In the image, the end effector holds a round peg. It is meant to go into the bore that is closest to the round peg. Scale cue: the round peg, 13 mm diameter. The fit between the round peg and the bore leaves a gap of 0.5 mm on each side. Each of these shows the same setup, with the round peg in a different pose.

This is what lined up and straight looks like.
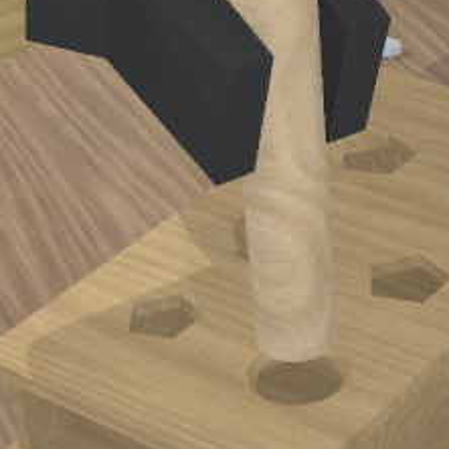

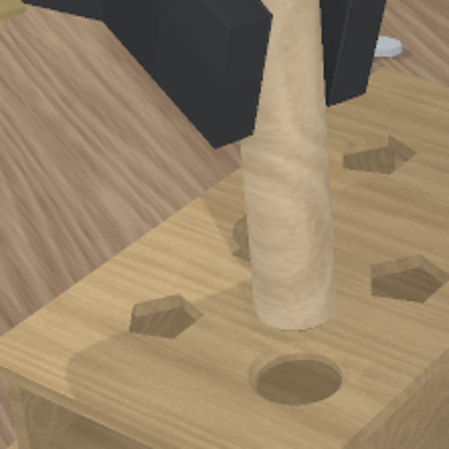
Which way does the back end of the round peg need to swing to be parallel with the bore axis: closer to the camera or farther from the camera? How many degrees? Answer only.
0°

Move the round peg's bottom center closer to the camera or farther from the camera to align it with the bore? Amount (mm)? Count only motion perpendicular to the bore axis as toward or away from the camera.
Farther, 0.2 mm

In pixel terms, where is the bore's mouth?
(298, 372)

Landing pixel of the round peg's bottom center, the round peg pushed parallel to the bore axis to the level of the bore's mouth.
(300, 373)

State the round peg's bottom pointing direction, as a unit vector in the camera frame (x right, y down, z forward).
[0.01, 0.84, 0.55]

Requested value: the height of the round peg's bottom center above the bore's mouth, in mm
12.5 mm

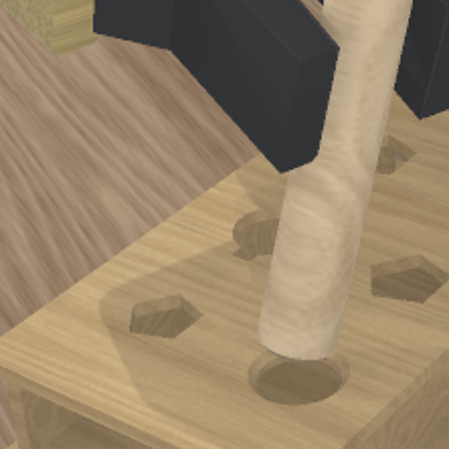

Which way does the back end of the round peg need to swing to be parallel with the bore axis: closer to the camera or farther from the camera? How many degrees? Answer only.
Closer, 10°

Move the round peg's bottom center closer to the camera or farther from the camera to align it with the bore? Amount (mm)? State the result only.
Closer, 0.2 mm

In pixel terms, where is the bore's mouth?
(298, 372)

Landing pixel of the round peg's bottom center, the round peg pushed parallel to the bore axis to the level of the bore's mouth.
(297, 372)

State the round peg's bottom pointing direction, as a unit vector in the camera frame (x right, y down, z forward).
[-0.22, 0.91, 0.36]

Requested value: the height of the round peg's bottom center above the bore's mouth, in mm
5.3 mm

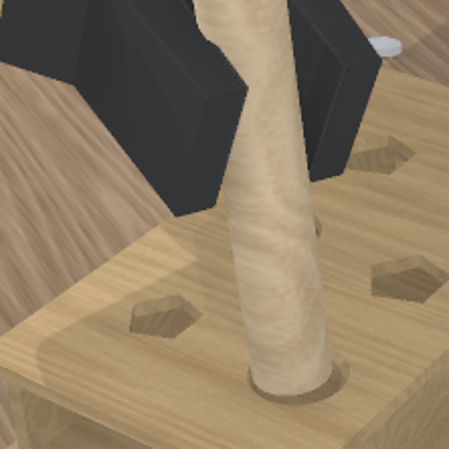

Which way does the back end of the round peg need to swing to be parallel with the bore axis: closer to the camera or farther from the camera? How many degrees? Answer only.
Closer, 1°

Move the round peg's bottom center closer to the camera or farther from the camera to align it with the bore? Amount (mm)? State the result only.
Farther, 2.2 mm

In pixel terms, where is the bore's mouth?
(298, 372)

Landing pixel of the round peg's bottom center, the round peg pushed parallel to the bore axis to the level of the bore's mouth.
(293, 381)

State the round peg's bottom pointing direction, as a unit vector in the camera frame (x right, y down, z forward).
[0.06, 0.84, 0.54]

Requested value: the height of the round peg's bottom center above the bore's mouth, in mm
1.2 mm

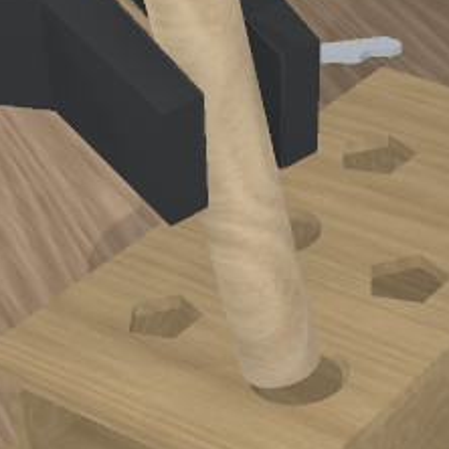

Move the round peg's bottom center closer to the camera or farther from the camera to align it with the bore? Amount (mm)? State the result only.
Farther, 0.2 mm

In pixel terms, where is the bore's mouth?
(298, 372)

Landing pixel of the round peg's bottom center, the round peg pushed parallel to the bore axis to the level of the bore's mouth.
(281, 375)

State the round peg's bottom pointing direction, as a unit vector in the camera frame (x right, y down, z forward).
[0.13, 0.82, 0.56]

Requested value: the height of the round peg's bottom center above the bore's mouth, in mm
1.6 mm
